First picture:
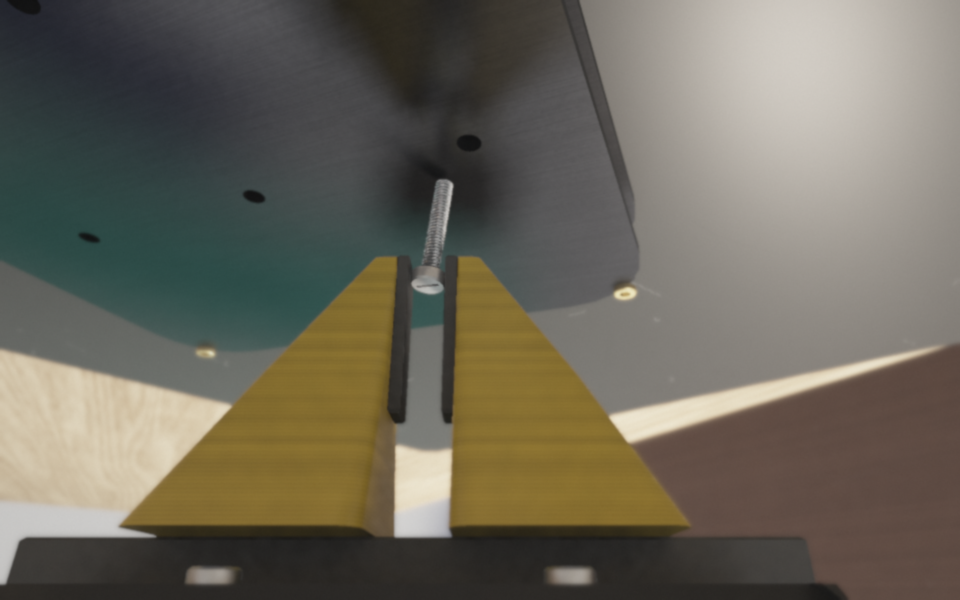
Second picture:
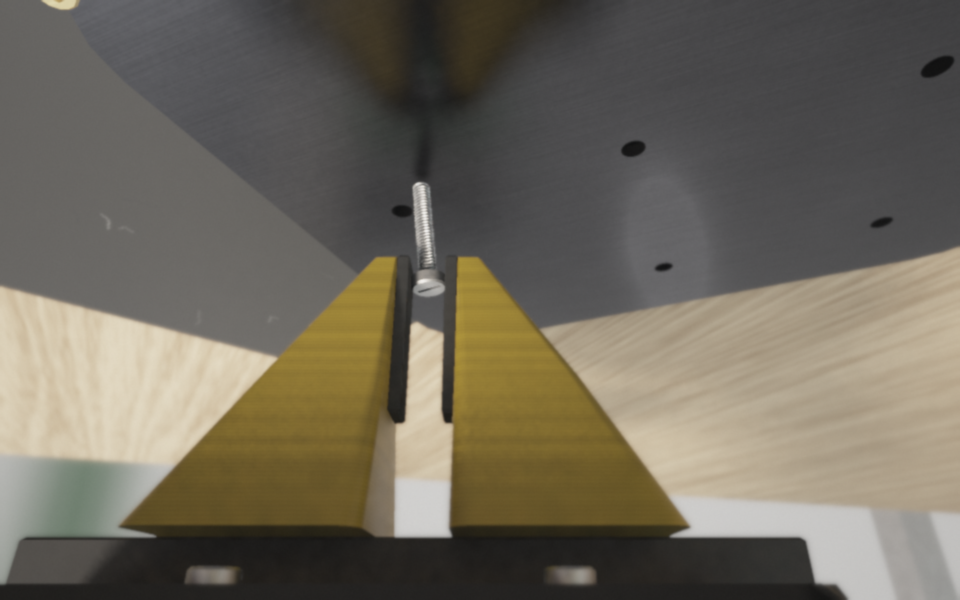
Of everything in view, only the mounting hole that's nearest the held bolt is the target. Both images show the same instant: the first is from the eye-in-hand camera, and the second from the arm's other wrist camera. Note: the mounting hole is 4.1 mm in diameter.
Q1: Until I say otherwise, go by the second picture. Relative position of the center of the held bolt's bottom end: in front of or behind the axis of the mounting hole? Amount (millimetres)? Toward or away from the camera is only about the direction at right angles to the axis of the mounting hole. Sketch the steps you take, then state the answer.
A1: The second picture: tip at (421, 187), mounting hole at (402, 211)
The first picture: tip at (444, 184), mounting hole at (469, 143)
Let g be the gap along the axis, d the offset away from the second picture's camera, and s the offset to the right in the second picture
s ≈ 3.3 mm
In the second picture it looks -4.3 mm out along the axis: 0.82 g + 0.57 d - 0.01 s = -4.3
In the first picture it looks 7.1 mm out along the axis: 0.75 g - 0.66 d - 0.04 s = 7.1
Solving: g = 1.3 mm, d = -9.4 mm
Answer: In front, 9.4 mm
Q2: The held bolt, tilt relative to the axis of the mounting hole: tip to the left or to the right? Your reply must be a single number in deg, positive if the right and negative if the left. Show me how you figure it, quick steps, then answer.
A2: Tip at (421, 187)
20 mm back along its center line: (429, 287)
If it were straight, that would be at (419, 287)
The difference has a component of 9.3 px to the right
At about 6.23 px/mm, that's 9.3 / 6.23 = 1.5 mm
Its tail end leans asin(1.5 / 20) = 4° that way, so its tip points to the left
Answer: -4
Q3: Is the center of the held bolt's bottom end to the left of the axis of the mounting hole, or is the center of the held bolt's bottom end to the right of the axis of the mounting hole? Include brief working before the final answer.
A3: Tip at (421, 187), mounting hole at (402, 211)
Gap along the axis ≈ 1.4 mm
Pushed straight in, it lands at (421, 180)
Its miss has a component of 18.2 px to the right
Scale that way ≈ 5.5 px/mm
Offset = 18.2 / 5.5 = 3.3 mm
Answer: Right
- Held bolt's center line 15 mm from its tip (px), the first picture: (432, 257)
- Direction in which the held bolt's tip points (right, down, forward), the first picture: [0.11, -0.89, 0.44]
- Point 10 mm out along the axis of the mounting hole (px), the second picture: (400, 256)
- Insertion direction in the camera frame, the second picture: [-0.03, -0.90, 0.44]
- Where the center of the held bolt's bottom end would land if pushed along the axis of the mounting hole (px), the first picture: (444, 177)
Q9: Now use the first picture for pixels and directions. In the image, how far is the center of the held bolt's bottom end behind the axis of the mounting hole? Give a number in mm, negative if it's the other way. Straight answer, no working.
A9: 9.3
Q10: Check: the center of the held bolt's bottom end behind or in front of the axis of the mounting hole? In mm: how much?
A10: Behind, 9.3 mm
